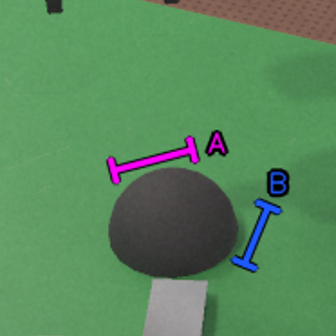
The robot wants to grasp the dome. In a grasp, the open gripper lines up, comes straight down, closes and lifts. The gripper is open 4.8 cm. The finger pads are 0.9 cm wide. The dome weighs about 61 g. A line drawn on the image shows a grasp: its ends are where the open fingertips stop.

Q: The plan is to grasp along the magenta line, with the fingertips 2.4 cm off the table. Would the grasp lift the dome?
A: No.
